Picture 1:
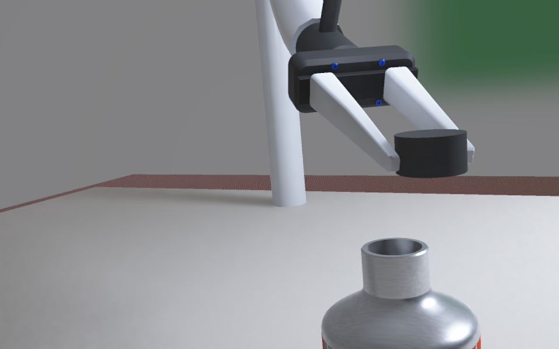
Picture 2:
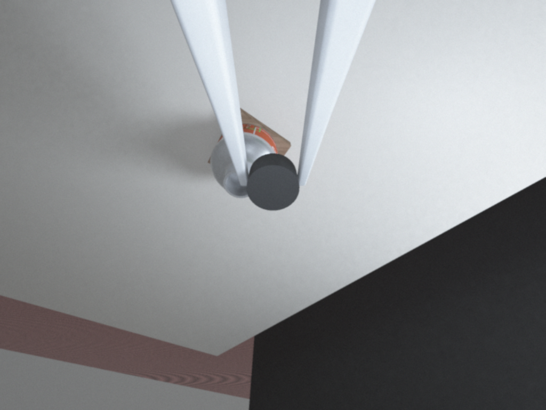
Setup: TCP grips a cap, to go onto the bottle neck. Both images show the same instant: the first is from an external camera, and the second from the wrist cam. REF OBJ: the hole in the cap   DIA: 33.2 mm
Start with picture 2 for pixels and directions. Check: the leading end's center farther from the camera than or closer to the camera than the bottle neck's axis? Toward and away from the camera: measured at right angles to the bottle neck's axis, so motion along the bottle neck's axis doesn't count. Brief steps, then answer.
Picture 2: leading end at (273, 175), bottle neck at (239, 184)
Picture 1: leading end at (431, 171), bottle neck at (394, 246)
Let g be the gap along the axis, d the offset away from picture 2's camera, and s the offset to the right in picture 2
s ≈ 26.8 mm
In picture 2 it looks -13.9 mm out along the axis: 0.52 g + 0.85 d - 0.11 s = -13.9
In picture 1 it looks 38.4 mm out along the axis: 0.95 g - 0.29 d + 0.05 s = 38.4
Solving: g = 29.6 mm, d = -31.0 mm
=> Closer
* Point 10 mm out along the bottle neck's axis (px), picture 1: (393, 226)
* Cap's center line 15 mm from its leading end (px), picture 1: (430, 143)
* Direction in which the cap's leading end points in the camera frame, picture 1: [0.08, 0.98, 0.17]
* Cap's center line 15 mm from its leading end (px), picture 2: (273, 185)
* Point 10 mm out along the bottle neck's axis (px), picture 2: (237, 190)
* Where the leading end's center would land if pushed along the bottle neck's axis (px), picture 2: (273, 160)
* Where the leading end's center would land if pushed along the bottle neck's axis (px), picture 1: (433, 225)
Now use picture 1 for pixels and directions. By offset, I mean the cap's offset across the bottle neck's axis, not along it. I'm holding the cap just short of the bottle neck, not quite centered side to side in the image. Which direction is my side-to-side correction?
Leftward.
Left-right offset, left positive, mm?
-19.8 mm
